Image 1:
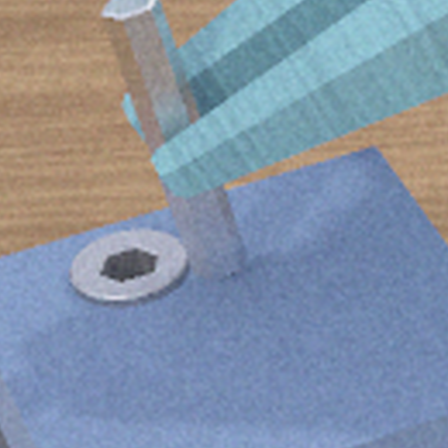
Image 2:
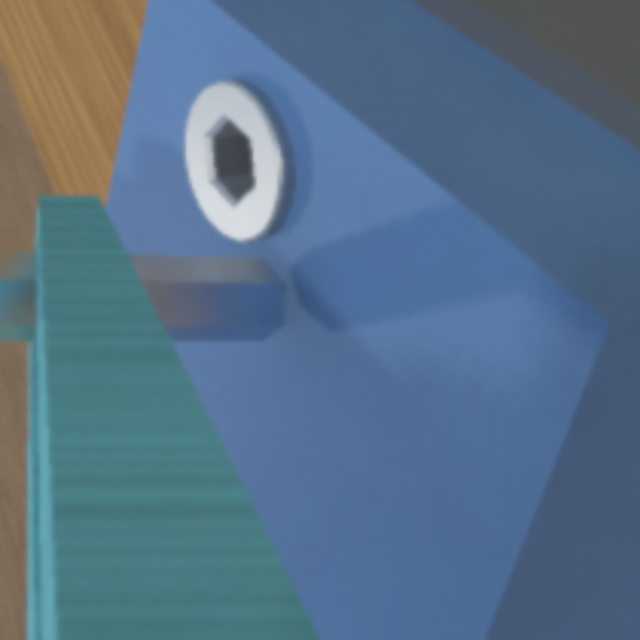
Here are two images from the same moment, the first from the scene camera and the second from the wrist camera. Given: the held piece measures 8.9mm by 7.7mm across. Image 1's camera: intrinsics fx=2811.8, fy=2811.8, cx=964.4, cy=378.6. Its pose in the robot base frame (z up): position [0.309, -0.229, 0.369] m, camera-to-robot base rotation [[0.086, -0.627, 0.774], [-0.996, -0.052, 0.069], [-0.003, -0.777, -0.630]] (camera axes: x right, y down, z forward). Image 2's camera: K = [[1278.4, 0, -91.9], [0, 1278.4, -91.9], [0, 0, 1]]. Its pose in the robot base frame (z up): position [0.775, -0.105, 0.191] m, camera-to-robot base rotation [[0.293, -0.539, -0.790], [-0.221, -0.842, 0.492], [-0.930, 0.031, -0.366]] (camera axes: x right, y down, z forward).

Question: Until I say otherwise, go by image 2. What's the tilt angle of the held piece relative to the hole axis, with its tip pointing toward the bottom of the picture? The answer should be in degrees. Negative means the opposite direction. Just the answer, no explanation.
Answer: 8
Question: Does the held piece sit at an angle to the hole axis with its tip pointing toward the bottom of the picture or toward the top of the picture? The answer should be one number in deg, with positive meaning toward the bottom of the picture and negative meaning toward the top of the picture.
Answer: 8
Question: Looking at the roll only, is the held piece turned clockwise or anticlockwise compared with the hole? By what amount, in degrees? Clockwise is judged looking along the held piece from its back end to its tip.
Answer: 0°
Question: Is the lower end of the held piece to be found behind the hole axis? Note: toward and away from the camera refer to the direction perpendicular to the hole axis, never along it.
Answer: no
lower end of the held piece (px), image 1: (222, 268)
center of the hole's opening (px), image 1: (128, 262)
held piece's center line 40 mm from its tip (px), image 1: (144, 46)
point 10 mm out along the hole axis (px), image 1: (116, 210)
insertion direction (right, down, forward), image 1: [0.00, 0.78, 0.63]
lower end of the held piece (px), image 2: (267, 299)
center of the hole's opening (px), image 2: (229, 160)
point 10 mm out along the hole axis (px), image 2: (154, 169)
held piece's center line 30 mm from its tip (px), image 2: (19, 296)
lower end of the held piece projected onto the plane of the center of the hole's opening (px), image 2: (272, 298)
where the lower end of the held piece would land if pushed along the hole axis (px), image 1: (222, 271)
